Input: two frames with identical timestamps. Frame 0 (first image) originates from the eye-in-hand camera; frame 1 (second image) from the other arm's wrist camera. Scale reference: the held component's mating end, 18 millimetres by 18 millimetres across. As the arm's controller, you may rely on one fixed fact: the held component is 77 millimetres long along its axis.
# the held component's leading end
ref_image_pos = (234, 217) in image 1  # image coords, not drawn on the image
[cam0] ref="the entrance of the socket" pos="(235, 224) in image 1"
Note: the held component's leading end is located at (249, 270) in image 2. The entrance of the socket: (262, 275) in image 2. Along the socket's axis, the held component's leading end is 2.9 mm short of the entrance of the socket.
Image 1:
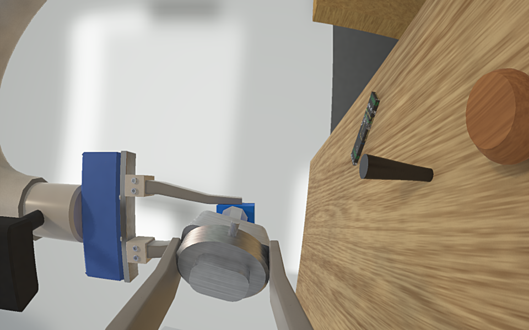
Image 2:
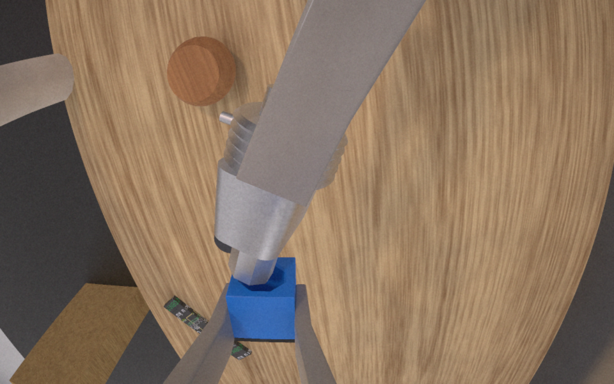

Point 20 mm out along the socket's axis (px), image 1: (232, 229)
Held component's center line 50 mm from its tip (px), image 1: (225, 254)
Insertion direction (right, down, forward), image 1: [-0.02, 0.06, 1.00]
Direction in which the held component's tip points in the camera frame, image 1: [0.00, -0.24, 0.97]
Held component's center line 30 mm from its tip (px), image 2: (266, 212)
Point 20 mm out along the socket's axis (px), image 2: (259, 236)
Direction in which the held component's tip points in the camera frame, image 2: [-0.30, 0.86, 0.41]
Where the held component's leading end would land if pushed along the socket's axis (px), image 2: (250, 275)
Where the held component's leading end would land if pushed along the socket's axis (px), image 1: (234, 217)
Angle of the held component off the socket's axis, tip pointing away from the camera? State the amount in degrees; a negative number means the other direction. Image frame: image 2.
4.0
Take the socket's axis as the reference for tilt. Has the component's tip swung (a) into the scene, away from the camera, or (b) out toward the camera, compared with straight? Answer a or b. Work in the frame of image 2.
a
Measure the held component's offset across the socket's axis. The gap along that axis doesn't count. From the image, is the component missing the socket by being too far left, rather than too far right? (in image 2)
Yes
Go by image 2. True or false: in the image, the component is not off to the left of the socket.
False
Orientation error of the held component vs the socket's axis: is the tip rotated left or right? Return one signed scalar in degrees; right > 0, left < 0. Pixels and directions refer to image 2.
-16.9
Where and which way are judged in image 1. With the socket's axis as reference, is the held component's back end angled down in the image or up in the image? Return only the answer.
Down
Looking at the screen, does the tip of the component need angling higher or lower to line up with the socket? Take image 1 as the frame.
Lower
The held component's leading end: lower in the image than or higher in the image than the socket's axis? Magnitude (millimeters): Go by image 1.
Higher, 5.3 mm
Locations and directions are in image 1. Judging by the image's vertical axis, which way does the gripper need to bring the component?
Down
